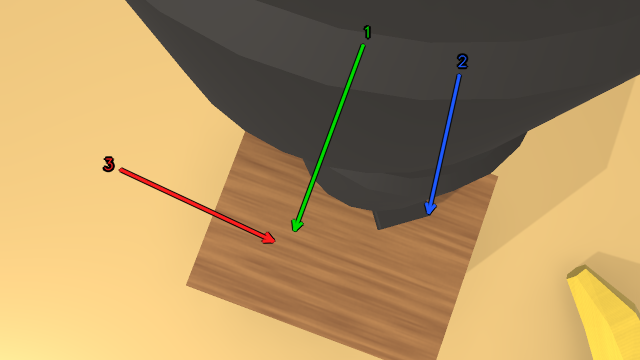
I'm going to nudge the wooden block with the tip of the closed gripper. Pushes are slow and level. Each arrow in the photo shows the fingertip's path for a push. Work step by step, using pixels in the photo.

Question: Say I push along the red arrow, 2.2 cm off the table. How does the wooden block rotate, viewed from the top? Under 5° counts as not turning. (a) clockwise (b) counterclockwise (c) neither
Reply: Center of mass: (338, 231)
Path: (121, 169) to (272, 240)
Looking along the push, its line passes 1.3 cm right of the center of mass.
Pushing on the right turns it counterclockwise.
Answer: b
